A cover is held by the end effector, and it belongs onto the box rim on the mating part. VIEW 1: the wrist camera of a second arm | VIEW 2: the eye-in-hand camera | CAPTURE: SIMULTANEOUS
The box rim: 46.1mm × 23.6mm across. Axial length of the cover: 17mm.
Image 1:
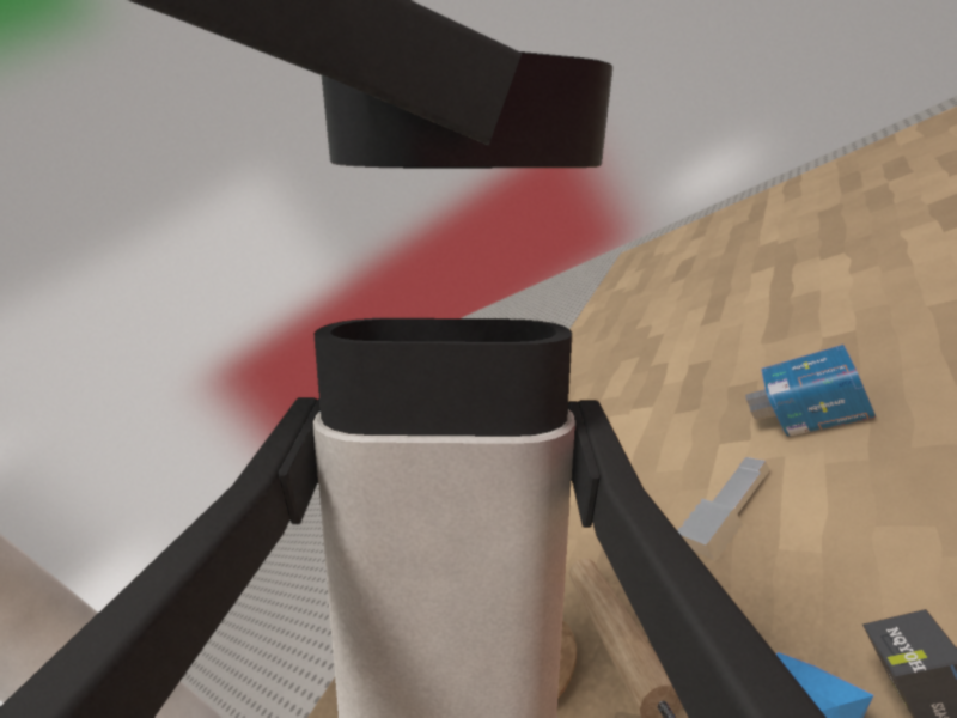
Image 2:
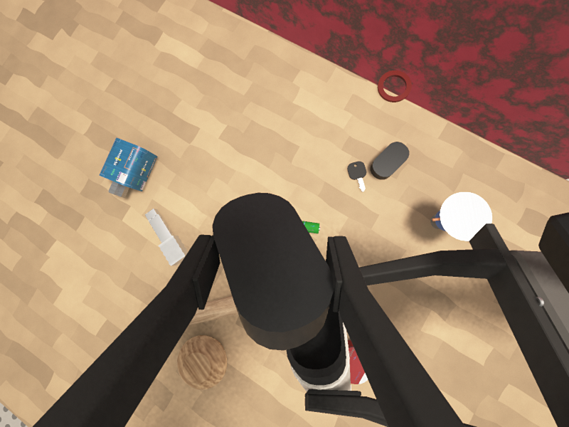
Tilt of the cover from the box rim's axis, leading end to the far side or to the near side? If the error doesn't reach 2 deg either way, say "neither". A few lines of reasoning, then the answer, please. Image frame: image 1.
If it were straight, the cover would be seen about 97° from end-on
It's seen about 88° from end-on
Its tail end leans 97 - 88 = 9° to the near side, so its leading end points to the far side
Answer: far side

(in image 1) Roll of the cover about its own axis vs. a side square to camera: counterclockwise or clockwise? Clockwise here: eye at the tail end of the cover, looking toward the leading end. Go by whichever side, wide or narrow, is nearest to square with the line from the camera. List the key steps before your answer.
Across its leading end, its midline runs from [331, 164] to [585, 164]
Square to the camera, that would run from [334, 161] to [606, 166]
So it's rolled about 23° counterclockwise
Answer: counterclockwise

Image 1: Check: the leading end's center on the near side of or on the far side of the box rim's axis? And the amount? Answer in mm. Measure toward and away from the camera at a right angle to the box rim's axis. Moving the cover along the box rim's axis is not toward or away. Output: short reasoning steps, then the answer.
Image 1: leading end at [471, 164], box rim at [444, 329]
Image 2: leading end at [270, 275], box rim at [313, 315]
Let g be the gap along the axis, d the offset away from image 1's camera, and s the offset to the right in image 1
s ≈ 5.1 mm
In image 1 it looks 31.6 mm out along the axis: 0.98 g + 0.19 d - 0.01 s = 31.6
In image 2 it looks -10.9 mm across the axis (right is positive): -0.98 d + 0.19 s = -10.9
Solving: g = 29.9 mm, d = 12.1 mm
Answer: far side, 12.1 mm

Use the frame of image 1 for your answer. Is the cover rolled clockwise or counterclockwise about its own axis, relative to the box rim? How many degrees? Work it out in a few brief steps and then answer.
Across its leading end, its midline runs from [331, 164] to [585, 164]
Matched to the box rim, that would run from [335, 161] to [607, 166]
So it's rolled about 24° counterclockwise
Answer: counterclockwise, 24 deg

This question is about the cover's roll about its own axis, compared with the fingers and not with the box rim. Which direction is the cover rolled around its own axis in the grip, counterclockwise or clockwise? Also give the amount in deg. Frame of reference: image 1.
counterclockwise, 24 deg
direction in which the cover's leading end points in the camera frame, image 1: [-0.02, 0.91, 0.42]
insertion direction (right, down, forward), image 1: [-0.01, 0.97, 0.26]
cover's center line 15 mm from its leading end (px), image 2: [268, 252]
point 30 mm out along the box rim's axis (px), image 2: [304, 284]
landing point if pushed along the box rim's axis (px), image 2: [285, 307]
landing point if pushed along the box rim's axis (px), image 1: [471, 317]
